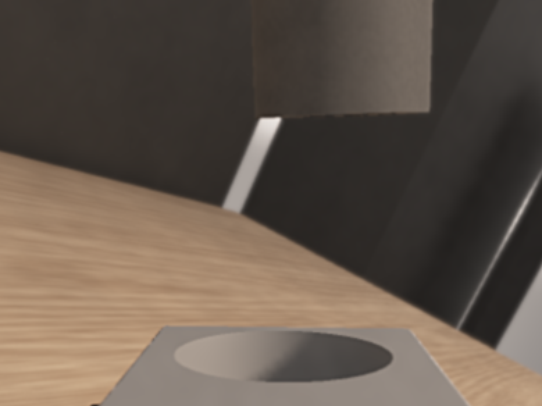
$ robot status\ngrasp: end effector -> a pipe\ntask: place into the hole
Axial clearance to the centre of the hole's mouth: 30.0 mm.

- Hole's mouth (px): (283, 352)
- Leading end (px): (341, 115)
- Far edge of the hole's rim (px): (287, 330)
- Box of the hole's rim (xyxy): [174, 330, 393, 382]
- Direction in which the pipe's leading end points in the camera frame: [0.03, 0.96, 0.27]
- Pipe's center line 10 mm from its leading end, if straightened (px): (343, 35)
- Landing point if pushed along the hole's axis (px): (335, 336)
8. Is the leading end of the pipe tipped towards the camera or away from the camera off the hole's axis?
Away
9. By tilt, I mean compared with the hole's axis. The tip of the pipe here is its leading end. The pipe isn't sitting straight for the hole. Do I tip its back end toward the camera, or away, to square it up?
Away
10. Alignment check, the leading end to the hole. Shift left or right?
Left
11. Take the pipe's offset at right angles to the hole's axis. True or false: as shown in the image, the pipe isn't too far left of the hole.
True
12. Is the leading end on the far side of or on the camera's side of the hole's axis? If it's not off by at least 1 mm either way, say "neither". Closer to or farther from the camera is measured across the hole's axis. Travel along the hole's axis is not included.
Far side
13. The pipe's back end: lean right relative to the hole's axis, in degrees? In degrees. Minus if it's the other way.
-2
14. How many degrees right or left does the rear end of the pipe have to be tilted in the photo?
2° right.
